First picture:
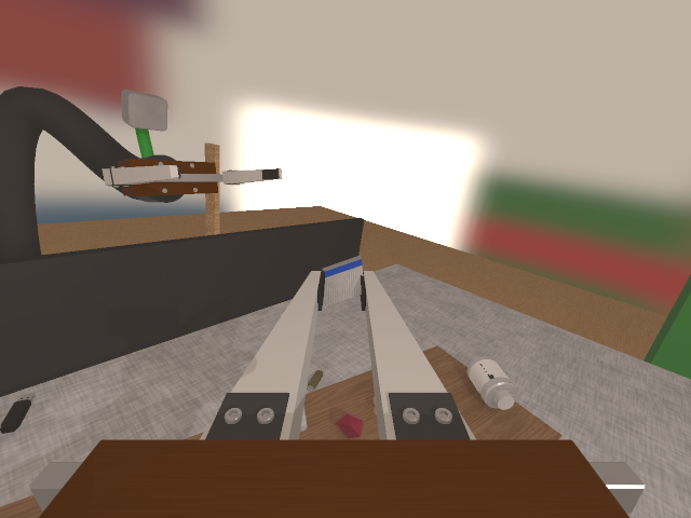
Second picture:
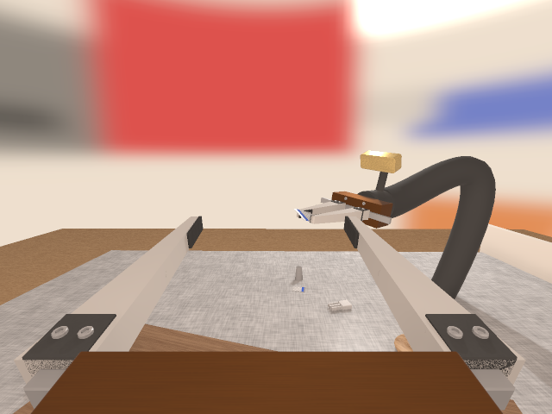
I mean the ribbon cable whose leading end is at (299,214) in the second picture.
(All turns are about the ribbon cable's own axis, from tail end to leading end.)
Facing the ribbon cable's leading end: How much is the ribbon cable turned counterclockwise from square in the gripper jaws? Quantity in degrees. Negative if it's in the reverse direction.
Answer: -23
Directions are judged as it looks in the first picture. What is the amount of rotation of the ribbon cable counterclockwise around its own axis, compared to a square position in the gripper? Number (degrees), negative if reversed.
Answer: 23
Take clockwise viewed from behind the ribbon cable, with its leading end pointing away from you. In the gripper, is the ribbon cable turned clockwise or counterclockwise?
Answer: counterclockwise
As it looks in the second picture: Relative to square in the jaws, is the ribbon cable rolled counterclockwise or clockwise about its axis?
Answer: clockwise
